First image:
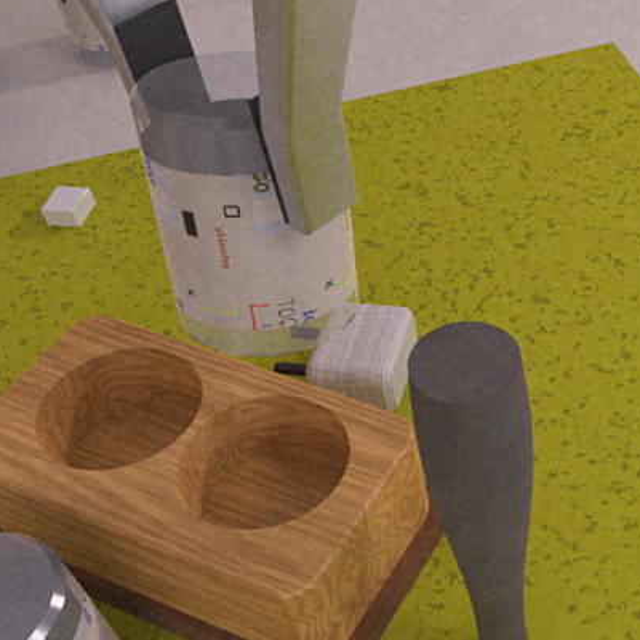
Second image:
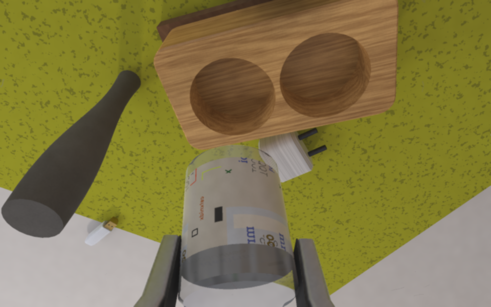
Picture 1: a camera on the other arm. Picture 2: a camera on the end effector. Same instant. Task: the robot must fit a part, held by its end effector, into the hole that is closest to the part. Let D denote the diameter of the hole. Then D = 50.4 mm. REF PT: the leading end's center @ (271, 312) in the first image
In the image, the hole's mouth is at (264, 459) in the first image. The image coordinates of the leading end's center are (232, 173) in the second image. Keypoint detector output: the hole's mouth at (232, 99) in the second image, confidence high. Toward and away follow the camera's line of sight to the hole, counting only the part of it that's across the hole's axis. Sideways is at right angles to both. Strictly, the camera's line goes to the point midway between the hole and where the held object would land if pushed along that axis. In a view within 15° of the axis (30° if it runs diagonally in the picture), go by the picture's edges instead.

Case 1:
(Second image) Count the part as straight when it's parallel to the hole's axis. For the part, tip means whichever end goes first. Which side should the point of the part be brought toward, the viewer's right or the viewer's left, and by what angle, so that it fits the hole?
The viewer's right, 6°
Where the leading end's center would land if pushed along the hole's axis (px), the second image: (235, 126)
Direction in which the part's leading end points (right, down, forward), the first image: [-0.04, 0.77, 0.63]
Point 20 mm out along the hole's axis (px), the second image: (231, 117)
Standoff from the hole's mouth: 45 mm
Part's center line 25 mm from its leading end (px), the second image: (234, 216)
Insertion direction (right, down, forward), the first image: [0.02, 0.63, 0.78]

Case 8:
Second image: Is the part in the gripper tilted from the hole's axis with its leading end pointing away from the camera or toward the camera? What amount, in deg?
11° toward

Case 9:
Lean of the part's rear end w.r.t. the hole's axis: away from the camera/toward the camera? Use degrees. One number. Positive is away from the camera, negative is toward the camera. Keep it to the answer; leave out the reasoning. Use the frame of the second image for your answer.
+11

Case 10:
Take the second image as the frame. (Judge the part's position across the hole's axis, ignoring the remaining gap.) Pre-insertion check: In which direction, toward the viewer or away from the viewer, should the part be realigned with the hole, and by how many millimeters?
Toward the viewer, 18 mm

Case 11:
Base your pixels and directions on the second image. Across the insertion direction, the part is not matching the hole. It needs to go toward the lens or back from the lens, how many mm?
Toward the lens, 18 mm.
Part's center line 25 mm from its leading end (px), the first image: (257, 227)
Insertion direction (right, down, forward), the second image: [0.01, -0.61, 0.79]
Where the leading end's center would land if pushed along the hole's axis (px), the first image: (307, 419)
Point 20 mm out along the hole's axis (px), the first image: (246, 414)
